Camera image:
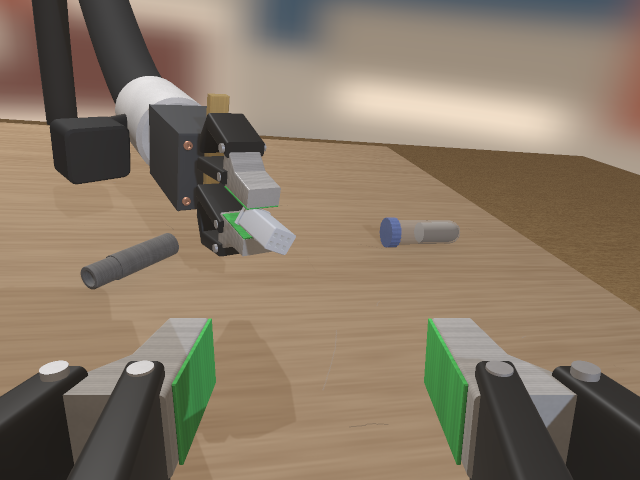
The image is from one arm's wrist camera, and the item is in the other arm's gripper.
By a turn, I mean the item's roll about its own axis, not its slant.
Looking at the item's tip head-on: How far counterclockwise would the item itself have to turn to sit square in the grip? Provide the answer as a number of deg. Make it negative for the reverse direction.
27
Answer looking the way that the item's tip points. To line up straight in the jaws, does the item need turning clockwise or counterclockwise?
clockwise
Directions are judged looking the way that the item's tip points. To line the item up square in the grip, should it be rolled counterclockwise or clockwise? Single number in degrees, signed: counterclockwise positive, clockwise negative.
-27
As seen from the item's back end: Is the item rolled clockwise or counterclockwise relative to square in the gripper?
counterclockwise
